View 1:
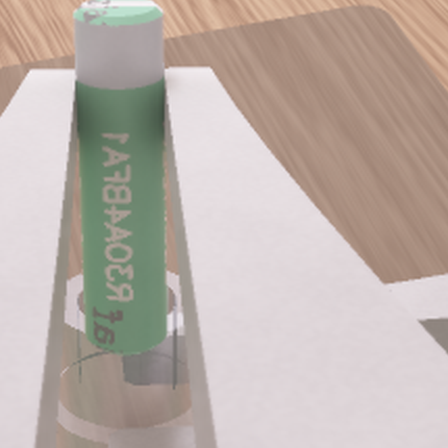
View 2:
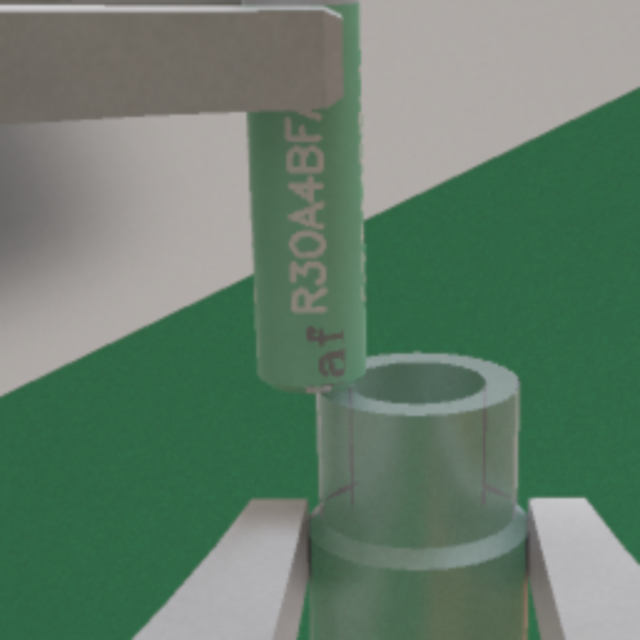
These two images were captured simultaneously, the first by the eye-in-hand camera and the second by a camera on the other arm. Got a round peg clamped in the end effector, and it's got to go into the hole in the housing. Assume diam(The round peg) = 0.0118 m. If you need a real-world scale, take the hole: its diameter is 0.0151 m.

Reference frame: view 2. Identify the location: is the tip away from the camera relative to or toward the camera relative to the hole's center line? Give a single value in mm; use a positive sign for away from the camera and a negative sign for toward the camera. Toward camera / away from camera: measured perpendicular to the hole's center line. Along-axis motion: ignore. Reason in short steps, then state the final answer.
View 2: tip at (312, 379), hole at (417, 382)
View 1: tip at (126, 336), hole at (126, 299)
Let g be the gap along the axis, d the offset away from view 2's camera, and s the offset to the right in view 2
s ≈ -11.5 mm
In view 2 it looks 0.4 mm out along the axis: 0.95 g + 0.31 d + 0.01 s = 0.4
In view 1 it looks -0.1 mm across the axis (right is positive): -1.0 d + 0.03 s = -0.1
Solving: g = 0.6 mm, d = -0.2 mm
Answer: -0.2
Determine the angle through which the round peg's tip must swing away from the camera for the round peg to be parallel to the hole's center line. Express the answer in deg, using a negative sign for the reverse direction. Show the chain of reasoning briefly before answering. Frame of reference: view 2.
Tip at (312, 379)
20 mm back along its center line: (306, 196)
If it were straight, that would be at (307, 196)
The difference has a component of 0.4 px away from the camera
At about 1.8 px/mm, that's 0.4 / 1.8 = 0.2 mm
Its rear end leans asin(0.2 / 20) = 1° that way, so its tip points toward the camera
Answer: 1
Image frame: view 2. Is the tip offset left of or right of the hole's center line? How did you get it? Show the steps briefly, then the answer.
Tip at (312, 379), hole at (417, 382)
Gap along the axis ≈ 0.6 mm
Pushed straight in, it lands at (312, 384)
Its miss has a component of 105.0 px left
Scale that way ≈ 9.14 px/mm
Offset = 105.0 / 9.14 = 11.5 mm
Answer: left
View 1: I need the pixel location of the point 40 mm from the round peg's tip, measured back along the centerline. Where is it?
(119, 70)
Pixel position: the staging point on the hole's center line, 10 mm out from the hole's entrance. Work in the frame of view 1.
(125, 239)
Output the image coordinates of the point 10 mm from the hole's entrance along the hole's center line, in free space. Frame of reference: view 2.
(417, 293)
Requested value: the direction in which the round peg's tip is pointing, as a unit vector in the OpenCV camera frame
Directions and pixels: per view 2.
[0.01, 0.94, 0.33]
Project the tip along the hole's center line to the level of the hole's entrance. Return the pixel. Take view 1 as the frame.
(126, 339)
